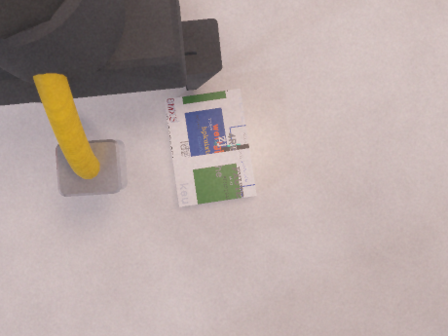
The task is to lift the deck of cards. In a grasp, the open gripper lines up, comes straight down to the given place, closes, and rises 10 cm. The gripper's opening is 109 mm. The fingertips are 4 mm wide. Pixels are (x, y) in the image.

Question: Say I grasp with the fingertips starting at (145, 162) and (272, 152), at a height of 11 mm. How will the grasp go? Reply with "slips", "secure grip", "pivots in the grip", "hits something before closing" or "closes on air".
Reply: secure grip
